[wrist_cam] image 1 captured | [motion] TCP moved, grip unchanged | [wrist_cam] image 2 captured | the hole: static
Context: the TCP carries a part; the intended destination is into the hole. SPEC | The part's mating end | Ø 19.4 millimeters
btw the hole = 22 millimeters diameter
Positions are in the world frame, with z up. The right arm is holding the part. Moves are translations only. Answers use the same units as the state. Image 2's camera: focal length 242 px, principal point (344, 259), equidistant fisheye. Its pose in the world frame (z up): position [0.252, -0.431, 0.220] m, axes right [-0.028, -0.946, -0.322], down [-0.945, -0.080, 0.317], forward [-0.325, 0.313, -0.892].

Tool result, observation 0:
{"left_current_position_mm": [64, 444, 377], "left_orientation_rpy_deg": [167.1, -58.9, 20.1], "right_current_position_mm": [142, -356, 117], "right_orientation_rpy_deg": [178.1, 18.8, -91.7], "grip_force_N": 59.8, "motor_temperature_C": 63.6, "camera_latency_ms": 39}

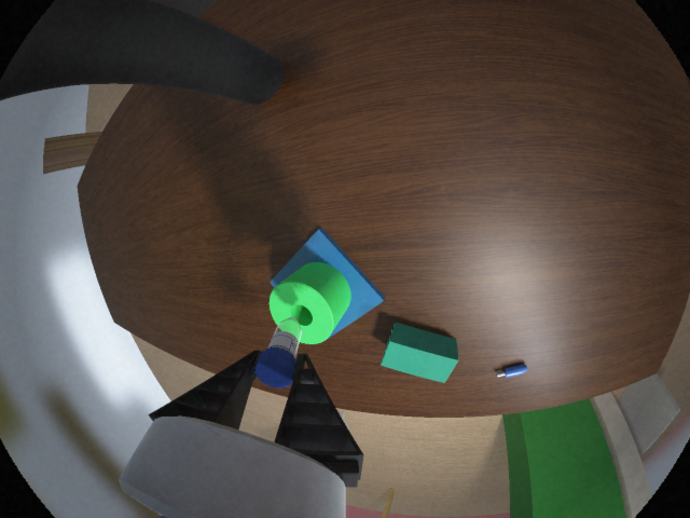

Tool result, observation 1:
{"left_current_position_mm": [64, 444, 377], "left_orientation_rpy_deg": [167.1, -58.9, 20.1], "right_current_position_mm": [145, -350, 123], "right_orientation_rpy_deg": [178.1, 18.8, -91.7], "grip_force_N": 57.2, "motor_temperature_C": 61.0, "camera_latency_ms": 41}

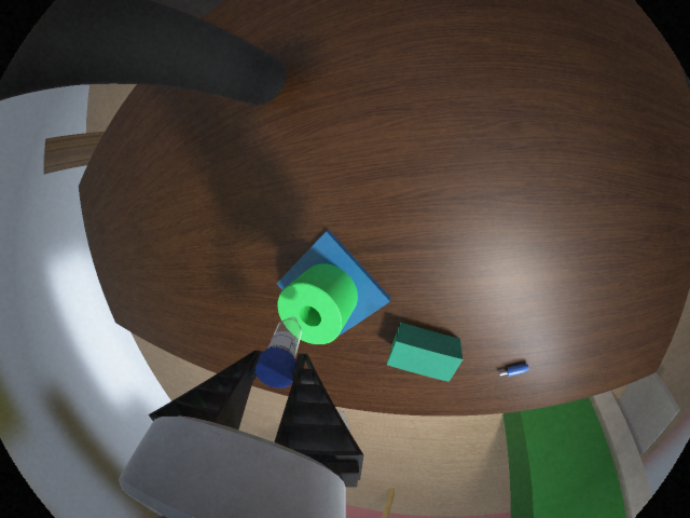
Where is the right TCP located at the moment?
[145, -350, 123]
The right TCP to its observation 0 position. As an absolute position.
[142, -356, 117]
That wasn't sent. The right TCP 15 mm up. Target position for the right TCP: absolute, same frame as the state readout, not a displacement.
[145, -350, 138]
